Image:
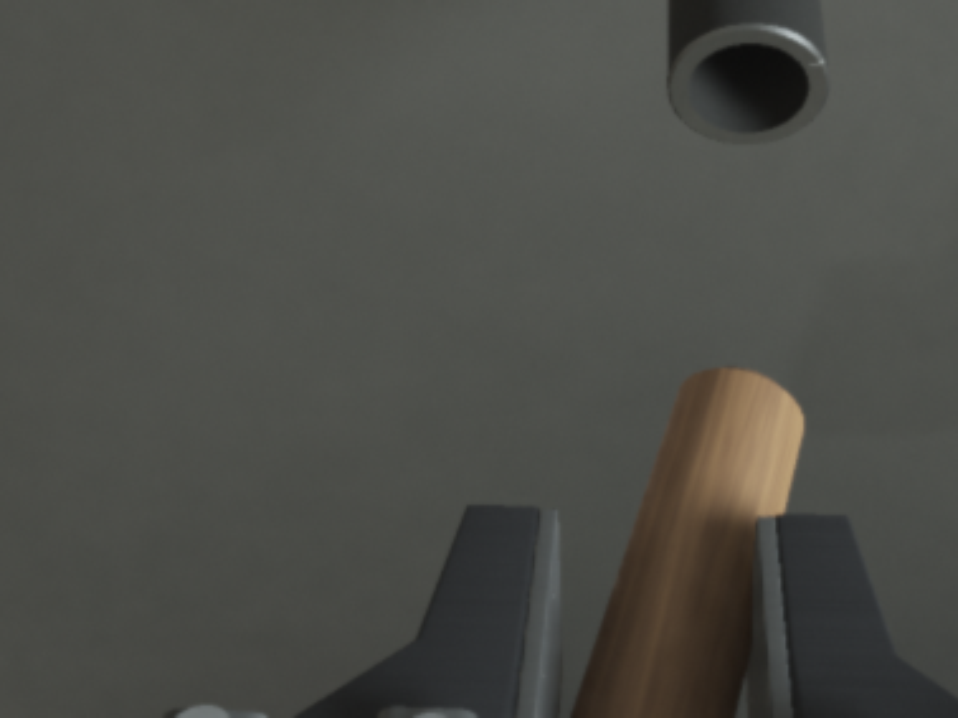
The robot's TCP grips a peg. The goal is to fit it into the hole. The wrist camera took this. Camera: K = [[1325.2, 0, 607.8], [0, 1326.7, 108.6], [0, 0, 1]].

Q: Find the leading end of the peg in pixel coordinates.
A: (743, 397)

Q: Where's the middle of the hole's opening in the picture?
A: (748, 89)

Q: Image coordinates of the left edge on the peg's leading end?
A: (699, 390)

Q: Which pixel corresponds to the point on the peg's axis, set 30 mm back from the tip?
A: (661, 687)

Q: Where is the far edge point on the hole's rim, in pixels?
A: (750, 133)

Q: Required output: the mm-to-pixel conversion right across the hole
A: 9.7

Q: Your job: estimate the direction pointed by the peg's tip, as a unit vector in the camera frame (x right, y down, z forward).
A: [0.29, -0.61, 0.73]

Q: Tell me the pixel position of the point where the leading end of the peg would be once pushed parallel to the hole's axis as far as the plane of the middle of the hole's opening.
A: (735, 191)

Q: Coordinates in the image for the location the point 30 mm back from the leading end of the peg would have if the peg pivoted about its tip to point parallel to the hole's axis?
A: (756, 712)

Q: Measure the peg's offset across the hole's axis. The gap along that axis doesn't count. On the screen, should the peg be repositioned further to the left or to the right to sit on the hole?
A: It should be repositioned further to the right.

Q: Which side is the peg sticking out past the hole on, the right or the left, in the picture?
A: left

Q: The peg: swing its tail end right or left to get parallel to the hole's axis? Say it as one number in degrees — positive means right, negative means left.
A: +14

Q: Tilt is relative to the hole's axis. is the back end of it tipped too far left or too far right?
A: left

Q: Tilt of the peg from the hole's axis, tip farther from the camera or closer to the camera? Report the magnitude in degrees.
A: farther, 4°

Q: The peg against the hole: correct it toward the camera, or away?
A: toward the camera

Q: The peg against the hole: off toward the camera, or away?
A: away
